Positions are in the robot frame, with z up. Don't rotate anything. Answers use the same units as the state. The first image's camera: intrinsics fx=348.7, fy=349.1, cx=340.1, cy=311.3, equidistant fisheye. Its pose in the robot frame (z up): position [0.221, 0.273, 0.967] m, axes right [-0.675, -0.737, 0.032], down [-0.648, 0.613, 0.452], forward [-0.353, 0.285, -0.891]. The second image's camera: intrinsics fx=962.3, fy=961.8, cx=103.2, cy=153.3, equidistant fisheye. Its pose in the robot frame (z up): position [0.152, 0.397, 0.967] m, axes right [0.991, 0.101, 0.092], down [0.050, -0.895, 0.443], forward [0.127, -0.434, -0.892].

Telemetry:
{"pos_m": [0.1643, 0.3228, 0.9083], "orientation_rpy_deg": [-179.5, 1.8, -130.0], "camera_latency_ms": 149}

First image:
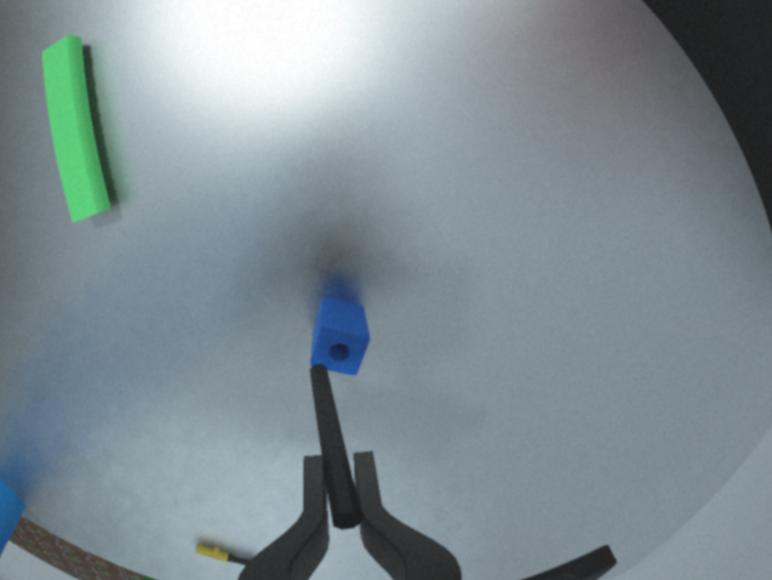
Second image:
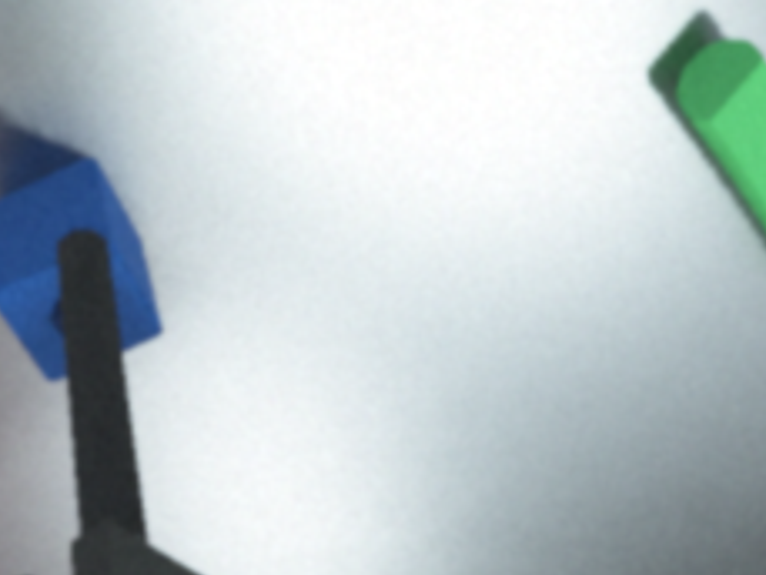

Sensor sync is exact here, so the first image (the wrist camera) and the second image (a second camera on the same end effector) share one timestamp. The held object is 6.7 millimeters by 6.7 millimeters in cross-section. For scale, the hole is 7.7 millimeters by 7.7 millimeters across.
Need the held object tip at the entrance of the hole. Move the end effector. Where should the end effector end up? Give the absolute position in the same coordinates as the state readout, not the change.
[0.1648, 0.3113, 0.9076]

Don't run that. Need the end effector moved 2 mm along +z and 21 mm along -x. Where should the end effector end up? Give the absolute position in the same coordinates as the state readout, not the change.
[0.1433, 0.3228, 0.9103]
